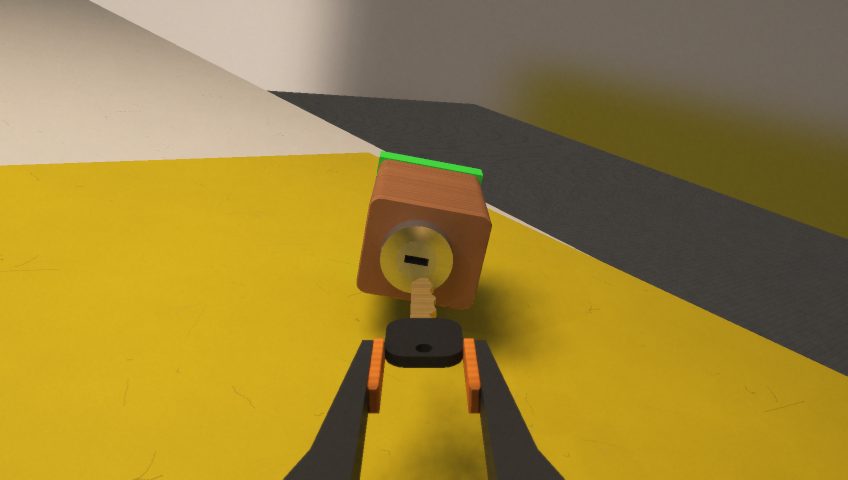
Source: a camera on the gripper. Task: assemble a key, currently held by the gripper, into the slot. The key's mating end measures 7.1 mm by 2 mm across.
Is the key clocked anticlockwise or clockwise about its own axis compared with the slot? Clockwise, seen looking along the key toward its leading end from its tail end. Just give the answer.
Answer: anticlockwise
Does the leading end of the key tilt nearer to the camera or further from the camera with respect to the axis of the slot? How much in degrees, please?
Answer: 0 degrees
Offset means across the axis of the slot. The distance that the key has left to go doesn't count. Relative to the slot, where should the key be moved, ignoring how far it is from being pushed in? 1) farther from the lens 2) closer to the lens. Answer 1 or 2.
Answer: 1
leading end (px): (423, 281)
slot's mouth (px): (416, 260)
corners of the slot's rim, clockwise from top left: (405, 254), (429, 258), (427, 266), (403, 262)
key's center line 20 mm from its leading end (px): (423, 312)
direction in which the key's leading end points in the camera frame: [0.00, -0.35, 0.94]
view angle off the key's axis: 24 degrees
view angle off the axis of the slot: 23 degrees
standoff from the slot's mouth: 17 mm
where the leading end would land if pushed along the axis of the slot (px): (424, 258)
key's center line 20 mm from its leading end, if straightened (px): (423, 312)
